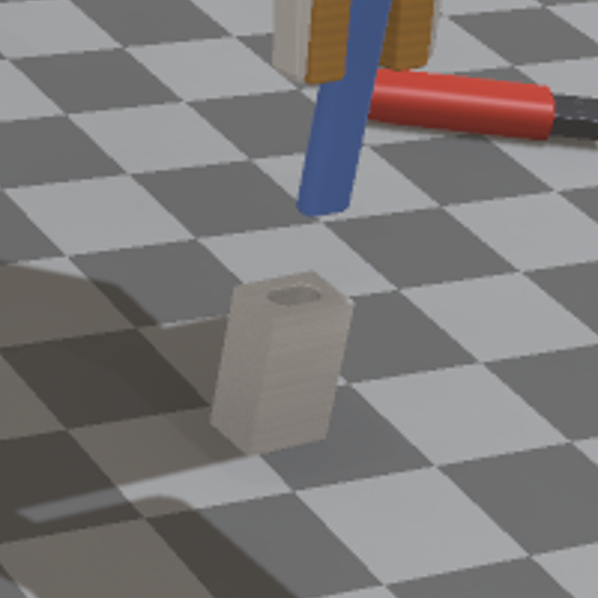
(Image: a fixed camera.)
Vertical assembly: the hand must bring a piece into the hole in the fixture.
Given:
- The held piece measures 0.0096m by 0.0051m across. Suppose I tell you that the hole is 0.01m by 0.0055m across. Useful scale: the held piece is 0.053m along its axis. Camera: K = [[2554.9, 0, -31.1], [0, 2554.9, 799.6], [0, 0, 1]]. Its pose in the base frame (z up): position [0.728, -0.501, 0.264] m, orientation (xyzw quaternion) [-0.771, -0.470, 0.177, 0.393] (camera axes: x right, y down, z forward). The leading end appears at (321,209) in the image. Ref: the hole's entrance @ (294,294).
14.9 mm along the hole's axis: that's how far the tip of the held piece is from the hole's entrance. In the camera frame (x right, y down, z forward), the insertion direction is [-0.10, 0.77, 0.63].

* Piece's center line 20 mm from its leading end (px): (345,93)
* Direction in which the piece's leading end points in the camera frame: [-0.10, 0.77, 0.63]
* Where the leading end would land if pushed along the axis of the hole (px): (305,291)
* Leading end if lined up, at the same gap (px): (310,211)
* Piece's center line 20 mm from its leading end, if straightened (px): (345,93)
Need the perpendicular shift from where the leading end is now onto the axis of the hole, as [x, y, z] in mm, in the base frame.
[0.1, -2.3, 0.0]
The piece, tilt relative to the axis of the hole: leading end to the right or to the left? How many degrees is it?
0°
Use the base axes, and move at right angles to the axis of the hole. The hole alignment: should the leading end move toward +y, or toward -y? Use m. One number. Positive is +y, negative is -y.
-0.002
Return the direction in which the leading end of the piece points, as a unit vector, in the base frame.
[0.00, 0.00, -1.00]
